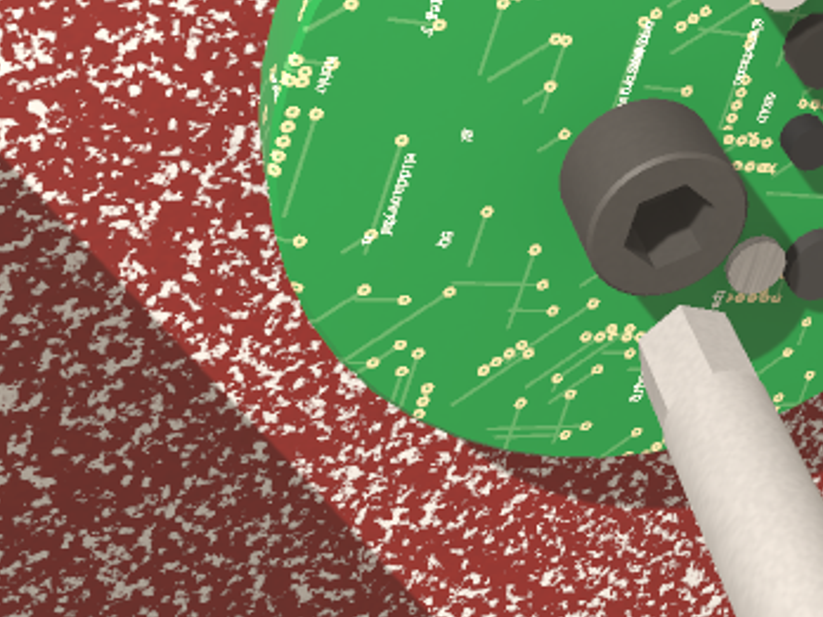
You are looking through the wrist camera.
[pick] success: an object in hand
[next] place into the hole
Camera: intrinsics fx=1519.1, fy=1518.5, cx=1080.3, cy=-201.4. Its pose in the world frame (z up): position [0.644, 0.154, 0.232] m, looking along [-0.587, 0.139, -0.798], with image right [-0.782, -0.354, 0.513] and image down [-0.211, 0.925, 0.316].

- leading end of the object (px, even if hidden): [682, 343]
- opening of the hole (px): [670, 226]
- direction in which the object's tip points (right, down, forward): [-0.48, -0.28, 0.83]
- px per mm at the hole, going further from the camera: 8.5
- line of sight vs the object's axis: 38 deg
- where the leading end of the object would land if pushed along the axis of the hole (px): [623, 227]
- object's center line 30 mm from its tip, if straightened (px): [818, 613]
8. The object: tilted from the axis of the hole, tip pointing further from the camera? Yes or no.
yes
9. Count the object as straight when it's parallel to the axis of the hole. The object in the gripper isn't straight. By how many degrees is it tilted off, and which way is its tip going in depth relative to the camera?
3°, tip away from the camera
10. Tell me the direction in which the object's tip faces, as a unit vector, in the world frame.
[-0.05, 0.03, -1.00]
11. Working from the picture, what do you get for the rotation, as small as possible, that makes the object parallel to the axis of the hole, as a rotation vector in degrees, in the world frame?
[-2, -3, 0]
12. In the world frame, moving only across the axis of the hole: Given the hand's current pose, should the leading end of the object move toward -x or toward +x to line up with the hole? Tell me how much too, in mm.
-x, 4.5 mm
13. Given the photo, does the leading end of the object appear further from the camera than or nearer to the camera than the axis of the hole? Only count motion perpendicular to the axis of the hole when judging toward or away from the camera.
nearer
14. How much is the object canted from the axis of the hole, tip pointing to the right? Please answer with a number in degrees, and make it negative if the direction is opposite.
+1
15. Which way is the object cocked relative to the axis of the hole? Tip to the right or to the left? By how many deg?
right, 1 deg
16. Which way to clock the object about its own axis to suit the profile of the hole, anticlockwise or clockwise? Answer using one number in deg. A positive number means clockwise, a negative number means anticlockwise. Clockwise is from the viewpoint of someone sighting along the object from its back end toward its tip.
+23
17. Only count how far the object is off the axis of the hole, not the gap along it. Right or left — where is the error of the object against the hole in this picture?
Left
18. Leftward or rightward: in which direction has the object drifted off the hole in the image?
Leftward
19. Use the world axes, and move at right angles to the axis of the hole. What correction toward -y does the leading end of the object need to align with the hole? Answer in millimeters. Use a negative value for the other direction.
+0.3
